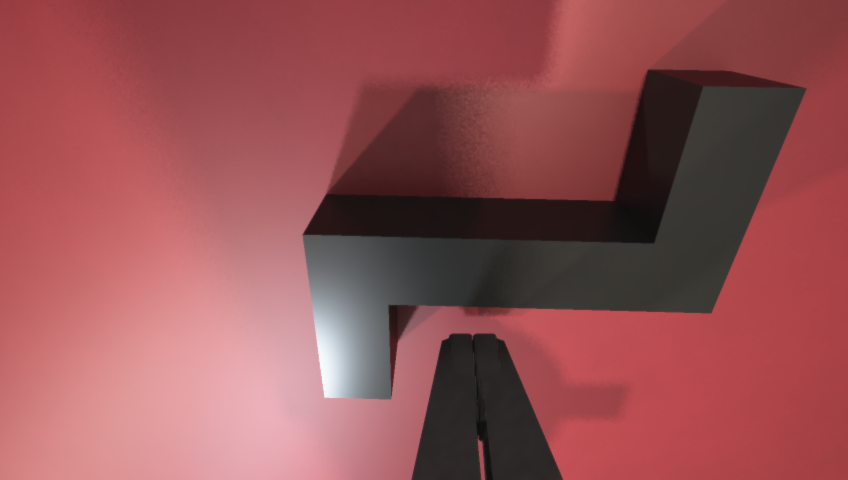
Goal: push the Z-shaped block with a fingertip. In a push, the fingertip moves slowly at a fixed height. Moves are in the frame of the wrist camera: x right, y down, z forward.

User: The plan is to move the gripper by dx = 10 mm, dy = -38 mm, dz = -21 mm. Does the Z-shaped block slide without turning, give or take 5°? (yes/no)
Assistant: yes
